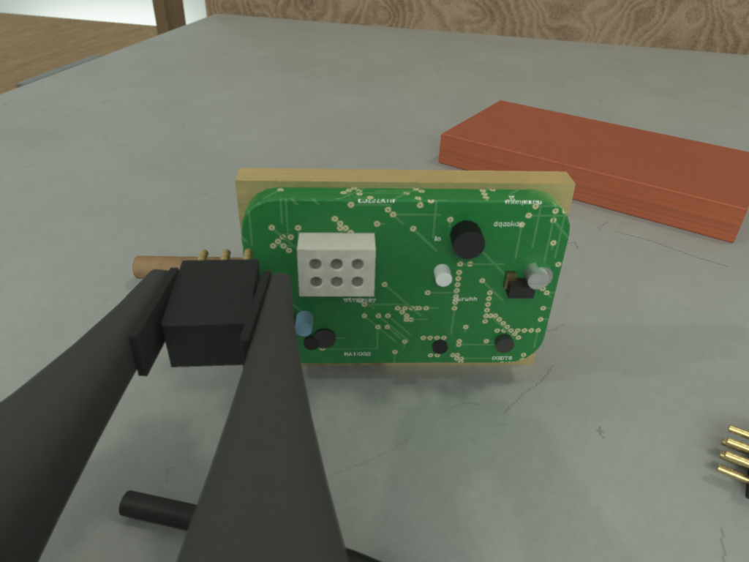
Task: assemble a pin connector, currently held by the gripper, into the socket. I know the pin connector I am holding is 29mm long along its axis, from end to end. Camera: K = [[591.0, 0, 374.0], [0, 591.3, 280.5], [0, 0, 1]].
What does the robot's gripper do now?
Swing the pin connector's rear end 3° to the left, pivoting on its leading end. Move the pin connector 25.7 mm to the right. Then push it straight in.

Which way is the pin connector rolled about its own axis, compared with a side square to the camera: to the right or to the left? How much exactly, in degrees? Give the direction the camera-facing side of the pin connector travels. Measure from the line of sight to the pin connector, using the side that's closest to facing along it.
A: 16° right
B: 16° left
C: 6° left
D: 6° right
B

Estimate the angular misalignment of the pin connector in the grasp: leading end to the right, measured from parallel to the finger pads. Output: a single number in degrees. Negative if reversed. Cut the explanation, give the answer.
-5

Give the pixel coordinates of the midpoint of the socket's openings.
(336, 273)

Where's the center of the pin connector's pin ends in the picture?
(227, 261)

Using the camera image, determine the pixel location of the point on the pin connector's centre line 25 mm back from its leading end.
(212, 331)

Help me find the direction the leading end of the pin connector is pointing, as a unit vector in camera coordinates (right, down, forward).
[-0.08, -0.58, 0.81]

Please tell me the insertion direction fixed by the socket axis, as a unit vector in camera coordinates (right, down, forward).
[-0.04, -0.56, 0.83]

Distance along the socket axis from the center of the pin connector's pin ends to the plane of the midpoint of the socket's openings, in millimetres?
2.6 mm

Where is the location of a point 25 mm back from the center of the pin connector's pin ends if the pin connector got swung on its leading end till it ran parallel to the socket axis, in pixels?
(206, 328)

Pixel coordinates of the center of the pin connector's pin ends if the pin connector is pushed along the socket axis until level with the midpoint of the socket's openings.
(229, 256)
